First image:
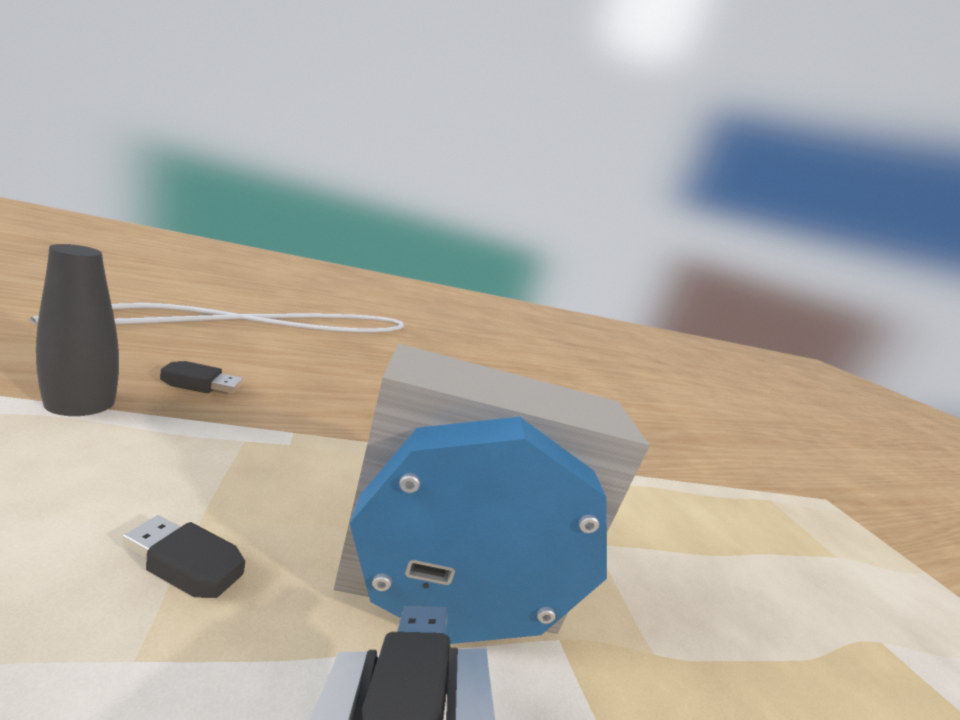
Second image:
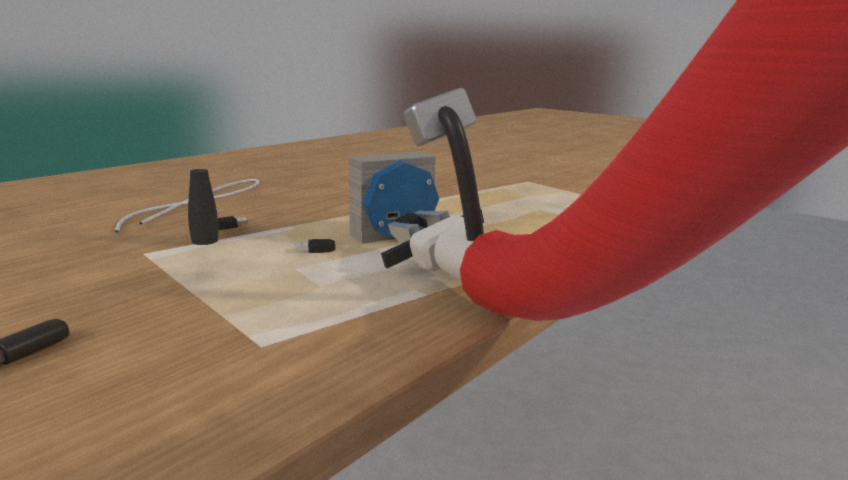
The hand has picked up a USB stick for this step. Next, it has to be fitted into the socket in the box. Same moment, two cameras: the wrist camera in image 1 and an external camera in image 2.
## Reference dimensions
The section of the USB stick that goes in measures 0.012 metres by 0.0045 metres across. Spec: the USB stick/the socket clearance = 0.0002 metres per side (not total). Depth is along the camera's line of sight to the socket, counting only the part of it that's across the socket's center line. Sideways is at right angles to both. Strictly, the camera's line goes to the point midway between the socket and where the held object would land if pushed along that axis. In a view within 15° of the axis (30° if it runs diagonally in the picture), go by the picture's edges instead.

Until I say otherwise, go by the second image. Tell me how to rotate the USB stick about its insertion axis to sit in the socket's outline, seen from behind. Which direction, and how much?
Clockwise, 16 degrees
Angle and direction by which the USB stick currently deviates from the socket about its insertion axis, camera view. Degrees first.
16° counterclockwise
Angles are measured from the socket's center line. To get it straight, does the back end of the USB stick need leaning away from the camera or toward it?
Away from the camera
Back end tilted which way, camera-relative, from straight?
Toward the camera.
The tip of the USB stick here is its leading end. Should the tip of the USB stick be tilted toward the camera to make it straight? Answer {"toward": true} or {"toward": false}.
{"toward": true}
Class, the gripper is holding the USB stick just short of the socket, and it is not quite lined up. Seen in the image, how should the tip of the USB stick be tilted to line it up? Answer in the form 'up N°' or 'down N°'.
up 4°
